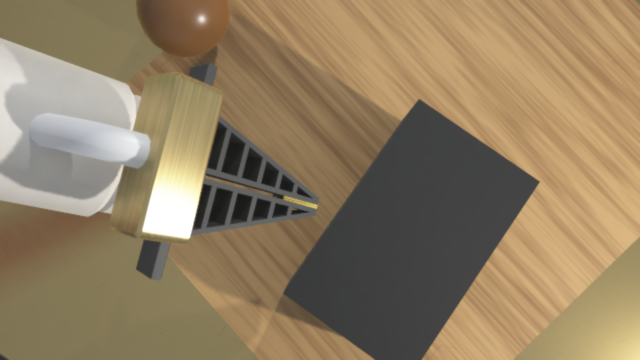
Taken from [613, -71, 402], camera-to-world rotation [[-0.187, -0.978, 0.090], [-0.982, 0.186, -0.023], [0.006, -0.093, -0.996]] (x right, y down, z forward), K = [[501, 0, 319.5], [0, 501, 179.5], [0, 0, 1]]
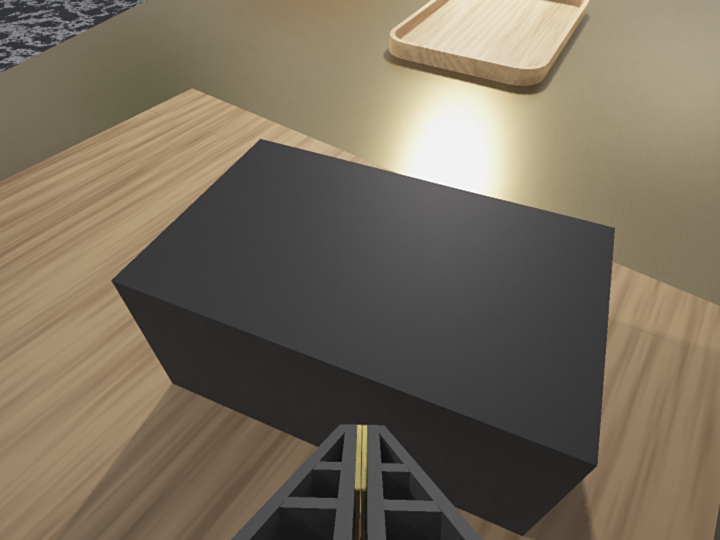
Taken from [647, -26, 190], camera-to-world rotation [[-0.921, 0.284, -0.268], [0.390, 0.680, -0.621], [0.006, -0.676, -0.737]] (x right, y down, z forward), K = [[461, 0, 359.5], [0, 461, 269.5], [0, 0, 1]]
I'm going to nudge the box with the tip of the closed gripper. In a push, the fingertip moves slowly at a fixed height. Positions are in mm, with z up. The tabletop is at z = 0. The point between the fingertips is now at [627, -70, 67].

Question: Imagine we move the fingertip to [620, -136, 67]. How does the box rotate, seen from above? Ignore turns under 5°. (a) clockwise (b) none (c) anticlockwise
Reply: a

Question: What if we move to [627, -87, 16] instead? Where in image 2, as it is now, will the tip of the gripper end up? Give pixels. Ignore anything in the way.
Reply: [342, 460]

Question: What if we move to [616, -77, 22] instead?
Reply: [382, 467]
